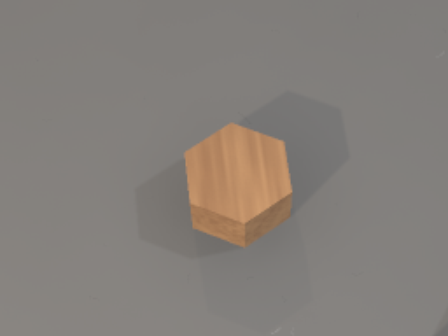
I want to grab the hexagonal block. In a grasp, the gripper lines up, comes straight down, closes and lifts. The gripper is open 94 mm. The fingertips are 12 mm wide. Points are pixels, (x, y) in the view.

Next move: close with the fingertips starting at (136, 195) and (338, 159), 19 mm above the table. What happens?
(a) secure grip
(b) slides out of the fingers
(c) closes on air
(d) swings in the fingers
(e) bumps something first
a
